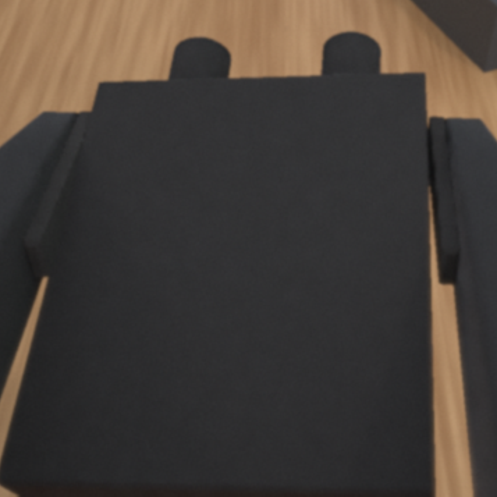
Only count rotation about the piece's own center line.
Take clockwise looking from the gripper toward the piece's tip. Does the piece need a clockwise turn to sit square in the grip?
Yes
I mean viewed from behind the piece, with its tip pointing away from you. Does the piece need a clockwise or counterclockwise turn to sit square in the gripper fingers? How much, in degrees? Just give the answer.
Clockwise, 6°
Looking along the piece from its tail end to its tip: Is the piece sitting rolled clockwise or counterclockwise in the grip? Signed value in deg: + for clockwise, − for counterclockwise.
-6
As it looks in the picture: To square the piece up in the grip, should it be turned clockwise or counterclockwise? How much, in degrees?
Clockwise, 6°
